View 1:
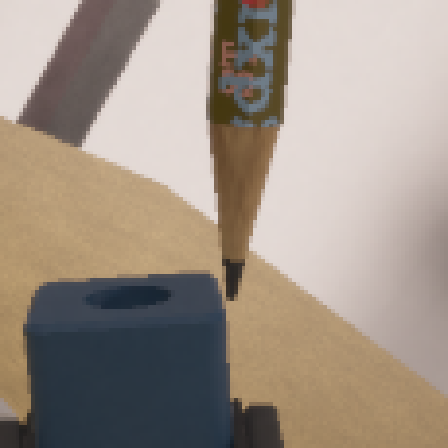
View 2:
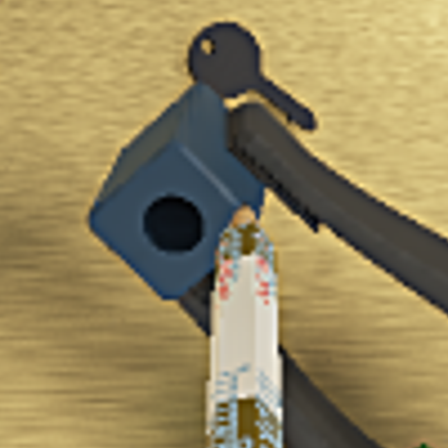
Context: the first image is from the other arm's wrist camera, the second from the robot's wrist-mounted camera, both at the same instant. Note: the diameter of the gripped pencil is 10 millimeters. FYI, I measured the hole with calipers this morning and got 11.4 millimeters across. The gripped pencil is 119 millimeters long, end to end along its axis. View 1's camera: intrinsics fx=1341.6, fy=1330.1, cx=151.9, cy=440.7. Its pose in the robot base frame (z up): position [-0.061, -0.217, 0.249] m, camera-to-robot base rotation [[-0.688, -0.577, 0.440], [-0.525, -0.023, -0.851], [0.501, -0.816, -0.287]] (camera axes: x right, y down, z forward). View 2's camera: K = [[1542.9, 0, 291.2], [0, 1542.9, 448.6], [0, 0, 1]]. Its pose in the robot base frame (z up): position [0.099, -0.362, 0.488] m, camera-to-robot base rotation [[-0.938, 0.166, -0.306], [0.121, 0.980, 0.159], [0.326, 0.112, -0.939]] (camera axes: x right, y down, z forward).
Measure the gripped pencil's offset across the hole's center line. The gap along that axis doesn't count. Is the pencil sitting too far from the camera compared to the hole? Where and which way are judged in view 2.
No
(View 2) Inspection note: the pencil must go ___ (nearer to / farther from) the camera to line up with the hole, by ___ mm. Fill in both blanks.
Farther from, 8.5 mm
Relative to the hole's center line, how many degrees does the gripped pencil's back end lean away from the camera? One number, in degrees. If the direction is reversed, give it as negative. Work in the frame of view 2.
-5
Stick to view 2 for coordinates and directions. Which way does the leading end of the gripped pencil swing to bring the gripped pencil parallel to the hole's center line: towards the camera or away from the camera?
towards
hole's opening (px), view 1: [128, 296]
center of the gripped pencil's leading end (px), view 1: [230, 300]
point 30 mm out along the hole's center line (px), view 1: [110, 53]
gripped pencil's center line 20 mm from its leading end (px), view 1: [243, 137]
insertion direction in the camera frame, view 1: [0.06, 0.93, 0.36]
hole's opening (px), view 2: [173, 225]
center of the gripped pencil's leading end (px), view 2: [244, 204]
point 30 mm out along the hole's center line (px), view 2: [146, 296]
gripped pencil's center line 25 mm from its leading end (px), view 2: [244, 255]
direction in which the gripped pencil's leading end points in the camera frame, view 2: [-0.03, -0.48, 0.88]
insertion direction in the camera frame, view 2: [0.08, -0.52, 0.85]
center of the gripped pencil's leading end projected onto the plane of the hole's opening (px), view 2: [245, 204]
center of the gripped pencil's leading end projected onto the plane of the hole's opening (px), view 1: [231, 301]
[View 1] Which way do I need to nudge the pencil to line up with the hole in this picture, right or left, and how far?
Left, 12.8 mm
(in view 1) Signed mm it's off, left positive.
-12.8 mm
